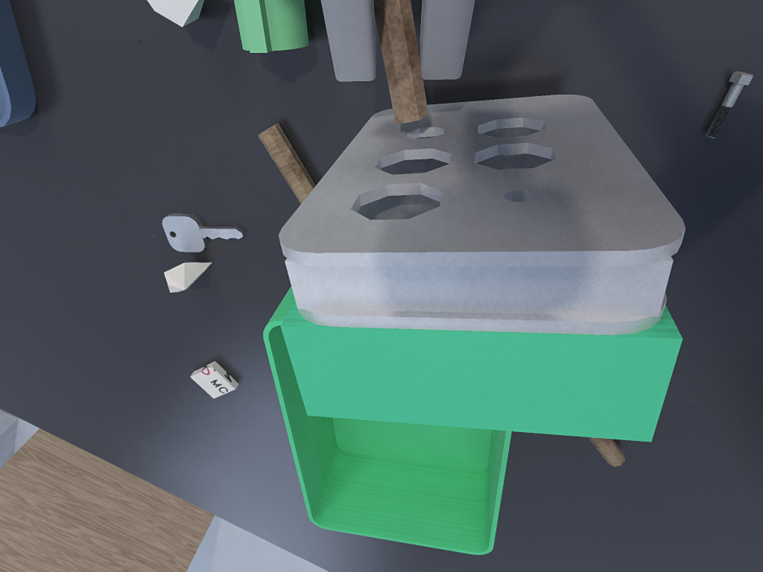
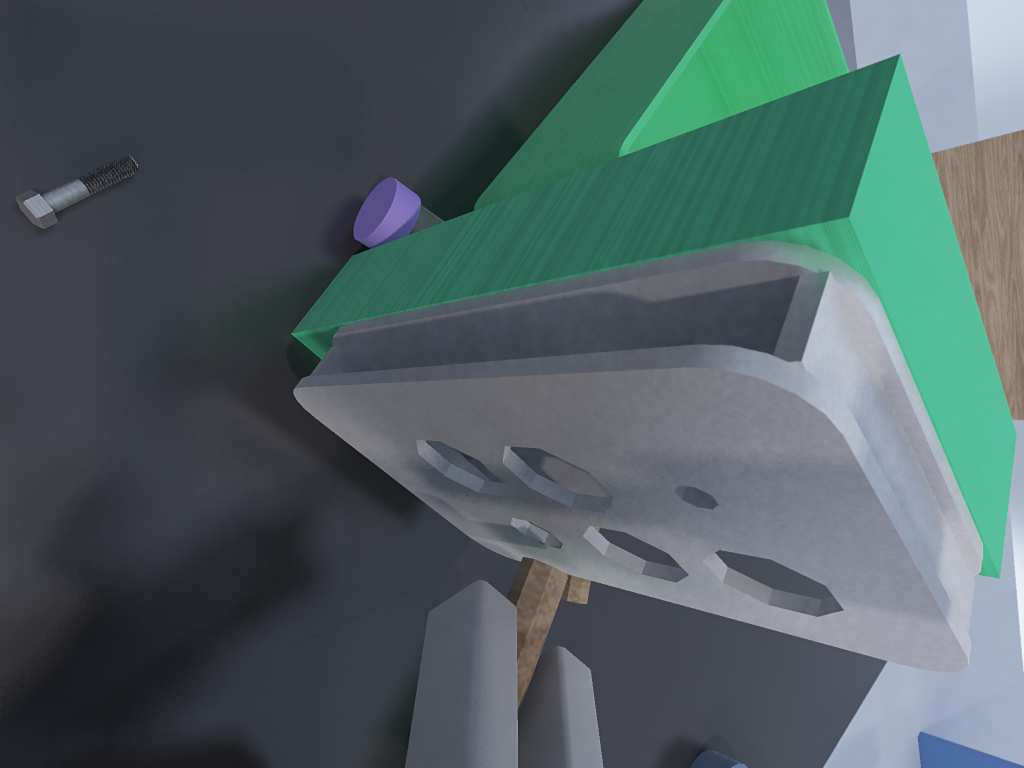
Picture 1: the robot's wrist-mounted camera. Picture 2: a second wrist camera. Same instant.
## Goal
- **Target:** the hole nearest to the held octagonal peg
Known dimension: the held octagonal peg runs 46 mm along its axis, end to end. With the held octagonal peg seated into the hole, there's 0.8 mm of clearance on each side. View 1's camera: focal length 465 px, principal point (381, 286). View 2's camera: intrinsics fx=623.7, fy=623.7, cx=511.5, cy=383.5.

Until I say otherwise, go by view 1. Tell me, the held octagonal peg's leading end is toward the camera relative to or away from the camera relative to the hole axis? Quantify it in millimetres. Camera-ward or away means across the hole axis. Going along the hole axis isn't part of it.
3 mm toward
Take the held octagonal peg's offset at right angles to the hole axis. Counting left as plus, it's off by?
4 mm
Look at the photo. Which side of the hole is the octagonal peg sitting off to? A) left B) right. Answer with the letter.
A
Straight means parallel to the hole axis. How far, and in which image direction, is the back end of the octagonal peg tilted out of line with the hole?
5° to the left
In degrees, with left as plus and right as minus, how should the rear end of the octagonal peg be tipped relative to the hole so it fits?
-5°
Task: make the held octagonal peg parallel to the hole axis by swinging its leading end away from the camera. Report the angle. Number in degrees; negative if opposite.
1
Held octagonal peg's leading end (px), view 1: (411, 117)
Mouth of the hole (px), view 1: (424, 132)
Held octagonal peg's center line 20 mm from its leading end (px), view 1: (399, 47)
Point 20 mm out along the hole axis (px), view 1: (420, 65)
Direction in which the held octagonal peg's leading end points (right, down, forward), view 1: [0.21, 0.83, 0.52]
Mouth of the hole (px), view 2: (536, 533)
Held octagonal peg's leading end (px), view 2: (545, 567)
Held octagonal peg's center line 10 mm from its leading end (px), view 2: (528, 612)
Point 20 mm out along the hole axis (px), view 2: (496, 618)
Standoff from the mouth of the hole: 6 mm
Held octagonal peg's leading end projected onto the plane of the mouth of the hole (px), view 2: (556, 543)
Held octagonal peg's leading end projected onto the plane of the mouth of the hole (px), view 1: (413, 136)
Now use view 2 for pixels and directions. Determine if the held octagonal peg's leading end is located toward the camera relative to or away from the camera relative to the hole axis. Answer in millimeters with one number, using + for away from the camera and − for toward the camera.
-1
